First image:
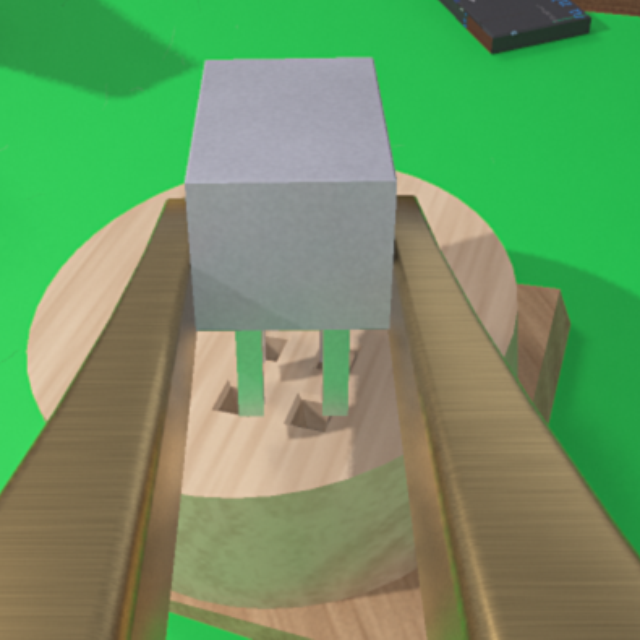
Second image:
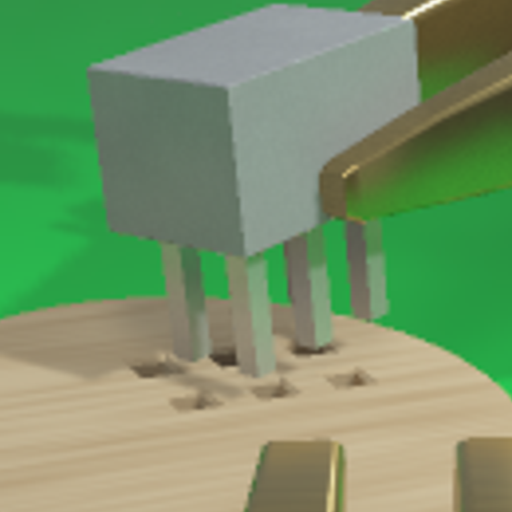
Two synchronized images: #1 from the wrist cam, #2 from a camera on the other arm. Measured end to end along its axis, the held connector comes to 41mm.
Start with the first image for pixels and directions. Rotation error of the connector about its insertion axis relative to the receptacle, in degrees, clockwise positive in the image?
-21
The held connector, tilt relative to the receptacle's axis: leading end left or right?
left
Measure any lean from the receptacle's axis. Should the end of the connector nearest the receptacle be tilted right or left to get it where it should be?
right
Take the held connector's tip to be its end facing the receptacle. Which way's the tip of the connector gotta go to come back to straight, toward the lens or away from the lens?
Away
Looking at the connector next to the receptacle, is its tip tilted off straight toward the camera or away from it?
Its tip is tilted off toward the camera.
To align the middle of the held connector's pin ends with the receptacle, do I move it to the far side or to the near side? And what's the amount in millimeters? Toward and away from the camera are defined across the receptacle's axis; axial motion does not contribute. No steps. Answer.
5 mm to the far side
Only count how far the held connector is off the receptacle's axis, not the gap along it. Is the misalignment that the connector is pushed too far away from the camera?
No
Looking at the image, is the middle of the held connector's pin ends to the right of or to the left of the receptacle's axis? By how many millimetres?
1 mm left
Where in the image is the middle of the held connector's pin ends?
(292, 355)
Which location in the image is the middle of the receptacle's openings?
(301, 350)
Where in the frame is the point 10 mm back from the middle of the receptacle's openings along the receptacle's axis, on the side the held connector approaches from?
(292, 304)
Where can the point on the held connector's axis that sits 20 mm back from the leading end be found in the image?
(291, 246)
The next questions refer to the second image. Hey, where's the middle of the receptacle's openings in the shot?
(251, 371)
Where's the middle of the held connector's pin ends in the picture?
(282, 335)
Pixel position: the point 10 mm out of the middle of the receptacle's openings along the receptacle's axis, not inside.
(255, 304)
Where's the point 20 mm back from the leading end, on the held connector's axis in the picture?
(268, 197)
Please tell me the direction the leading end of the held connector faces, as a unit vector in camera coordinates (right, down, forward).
[0.08, 0.89, 0.44]
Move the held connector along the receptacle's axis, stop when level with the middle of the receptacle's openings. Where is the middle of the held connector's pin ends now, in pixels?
(281, 364)
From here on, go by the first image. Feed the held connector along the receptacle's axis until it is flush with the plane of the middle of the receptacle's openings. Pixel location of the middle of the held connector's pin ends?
(296, 374)
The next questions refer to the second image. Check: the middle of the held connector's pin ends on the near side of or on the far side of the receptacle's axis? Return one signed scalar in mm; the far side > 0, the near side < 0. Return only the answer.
4
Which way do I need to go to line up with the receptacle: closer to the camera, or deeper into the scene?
Closer to the camera.
